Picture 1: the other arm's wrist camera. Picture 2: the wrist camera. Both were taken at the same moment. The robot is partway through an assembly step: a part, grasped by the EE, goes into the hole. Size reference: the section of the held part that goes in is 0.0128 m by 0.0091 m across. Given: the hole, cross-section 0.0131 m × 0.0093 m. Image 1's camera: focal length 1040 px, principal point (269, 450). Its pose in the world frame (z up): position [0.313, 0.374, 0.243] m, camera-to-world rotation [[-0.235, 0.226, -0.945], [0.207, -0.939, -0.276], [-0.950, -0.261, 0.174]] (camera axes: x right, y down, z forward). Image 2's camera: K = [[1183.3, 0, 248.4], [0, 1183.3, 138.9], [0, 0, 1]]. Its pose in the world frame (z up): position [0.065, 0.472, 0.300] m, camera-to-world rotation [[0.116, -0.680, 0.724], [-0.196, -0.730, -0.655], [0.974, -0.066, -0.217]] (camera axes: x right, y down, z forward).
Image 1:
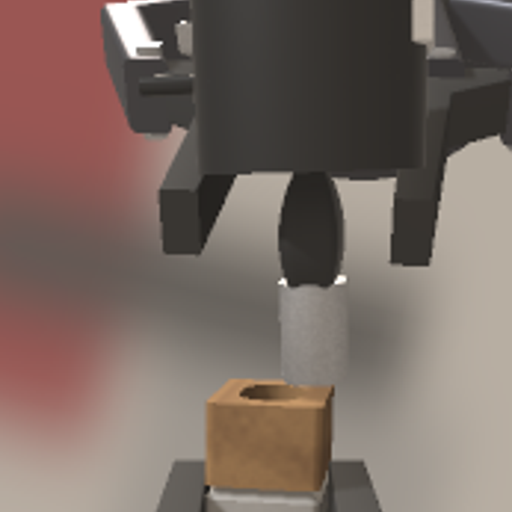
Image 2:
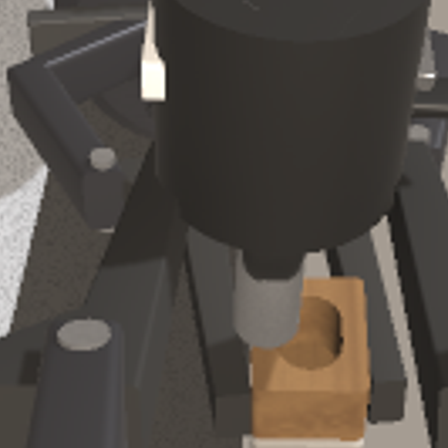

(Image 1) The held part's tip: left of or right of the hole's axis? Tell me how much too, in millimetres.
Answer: Right, 6 mm
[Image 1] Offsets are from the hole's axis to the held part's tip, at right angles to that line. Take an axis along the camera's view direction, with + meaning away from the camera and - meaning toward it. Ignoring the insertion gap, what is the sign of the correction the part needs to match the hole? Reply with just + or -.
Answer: +
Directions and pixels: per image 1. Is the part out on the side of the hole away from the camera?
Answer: No
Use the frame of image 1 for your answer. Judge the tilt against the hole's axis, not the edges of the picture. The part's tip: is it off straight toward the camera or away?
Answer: Away, by 2.2°.
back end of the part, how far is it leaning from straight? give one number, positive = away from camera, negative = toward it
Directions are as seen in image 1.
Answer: -2.2°
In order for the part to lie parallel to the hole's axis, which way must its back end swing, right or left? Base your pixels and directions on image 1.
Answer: Right
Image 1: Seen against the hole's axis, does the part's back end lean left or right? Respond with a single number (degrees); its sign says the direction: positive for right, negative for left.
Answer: -2.6
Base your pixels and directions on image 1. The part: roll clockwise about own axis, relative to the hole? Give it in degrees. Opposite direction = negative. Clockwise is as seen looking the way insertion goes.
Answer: 0.0
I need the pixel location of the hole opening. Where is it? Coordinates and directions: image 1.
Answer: (273, 392)
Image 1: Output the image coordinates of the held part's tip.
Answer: (315, 377)
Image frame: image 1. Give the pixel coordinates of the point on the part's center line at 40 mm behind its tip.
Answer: (309, 80)
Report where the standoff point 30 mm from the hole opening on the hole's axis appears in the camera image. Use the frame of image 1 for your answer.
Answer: (277, 178)
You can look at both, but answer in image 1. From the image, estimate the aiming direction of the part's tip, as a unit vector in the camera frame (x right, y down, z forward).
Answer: [0.03, 0.96, 0.27]
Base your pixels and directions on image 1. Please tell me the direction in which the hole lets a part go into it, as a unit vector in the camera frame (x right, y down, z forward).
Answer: [-0.02, 0.97, 0.24]
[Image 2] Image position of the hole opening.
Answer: (309, 331)
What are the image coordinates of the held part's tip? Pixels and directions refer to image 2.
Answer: (266, 314)
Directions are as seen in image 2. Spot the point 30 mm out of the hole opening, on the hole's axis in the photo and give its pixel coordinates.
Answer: (317, 182)
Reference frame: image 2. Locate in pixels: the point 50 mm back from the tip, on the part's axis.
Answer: (288, 21)
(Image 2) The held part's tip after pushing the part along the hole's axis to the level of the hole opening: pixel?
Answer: (266, 325)
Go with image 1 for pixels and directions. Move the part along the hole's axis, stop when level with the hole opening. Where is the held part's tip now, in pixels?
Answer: (314, 395)
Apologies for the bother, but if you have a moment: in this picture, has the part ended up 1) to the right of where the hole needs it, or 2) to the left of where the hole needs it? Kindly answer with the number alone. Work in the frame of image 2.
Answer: 2
